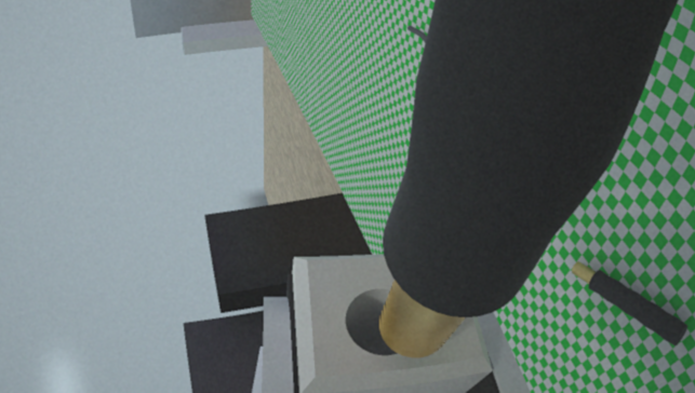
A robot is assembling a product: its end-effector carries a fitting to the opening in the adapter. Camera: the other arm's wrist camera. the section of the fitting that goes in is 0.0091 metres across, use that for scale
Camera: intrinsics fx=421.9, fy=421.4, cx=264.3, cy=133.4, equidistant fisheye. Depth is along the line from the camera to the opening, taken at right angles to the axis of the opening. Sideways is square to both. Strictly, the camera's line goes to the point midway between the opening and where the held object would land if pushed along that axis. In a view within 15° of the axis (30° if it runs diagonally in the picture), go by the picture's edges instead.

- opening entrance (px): (383, 320)
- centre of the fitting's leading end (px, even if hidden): (414, 325)
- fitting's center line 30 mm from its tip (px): (500, 154)
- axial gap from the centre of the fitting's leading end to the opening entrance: 3 mm
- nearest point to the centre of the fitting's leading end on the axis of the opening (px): (387, 311)
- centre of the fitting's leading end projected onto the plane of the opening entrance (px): (408, 333)

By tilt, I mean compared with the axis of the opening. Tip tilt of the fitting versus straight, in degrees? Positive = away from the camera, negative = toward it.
+5°

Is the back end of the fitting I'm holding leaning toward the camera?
Yes.
